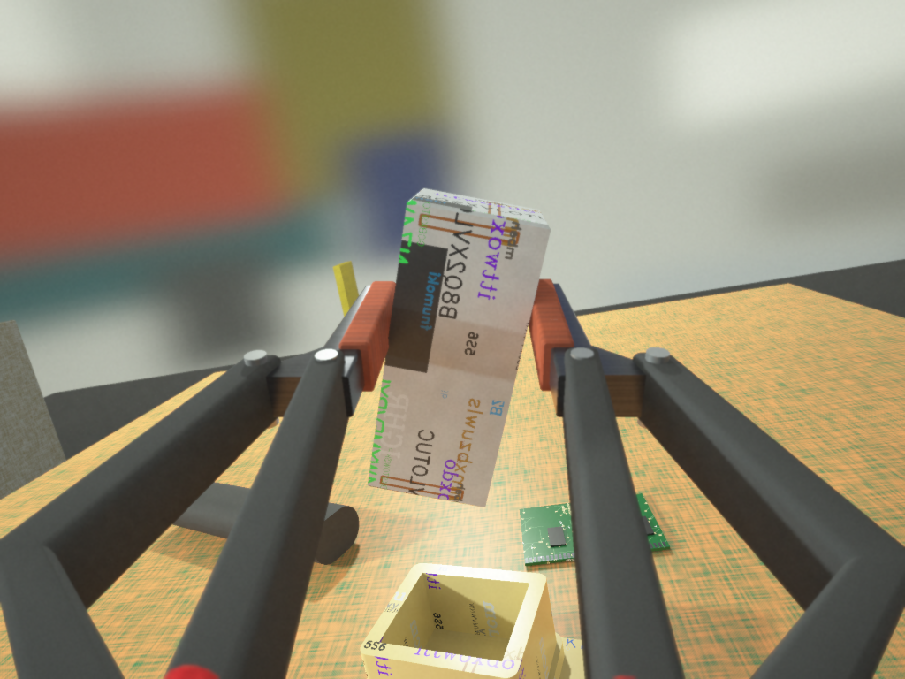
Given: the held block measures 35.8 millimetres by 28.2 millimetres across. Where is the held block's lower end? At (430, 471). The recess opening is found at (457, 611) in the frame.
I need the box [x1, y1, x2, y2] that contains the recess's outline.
[378, 572, 529, 661]
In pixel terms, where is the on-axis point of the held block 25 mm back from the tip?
(443, 403)
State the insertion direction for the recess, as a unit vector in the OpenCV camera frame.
[0.18, 0.96, 0.22]
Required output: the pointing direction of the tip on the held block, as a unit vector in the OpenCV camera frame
[-0.17, 0.92, 0.36]
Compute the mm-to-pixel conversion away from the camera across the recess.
2.0
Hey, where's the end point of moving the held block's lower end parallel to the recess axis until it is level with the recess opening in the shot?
(459, 607)
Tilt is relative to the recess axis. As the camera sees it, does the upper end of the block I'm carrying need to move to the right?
No
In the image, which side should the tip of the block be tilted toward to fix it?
Right
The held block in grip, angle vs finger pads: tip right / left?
Left
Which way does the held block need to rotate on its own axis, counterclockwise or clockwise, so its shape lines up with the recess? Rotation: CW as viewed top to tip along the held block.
Clockwise
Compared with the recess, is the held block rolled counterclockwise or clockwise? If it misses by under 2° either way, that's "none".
Counterclockwise
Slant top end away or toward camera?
away
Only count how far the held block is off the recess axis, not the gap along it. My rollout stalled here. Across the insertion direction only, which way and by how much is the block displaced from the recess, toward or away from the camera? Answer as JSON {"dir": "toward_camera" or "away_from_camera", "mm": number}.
{"dir": "away_from_camera", "mm": 1.8}
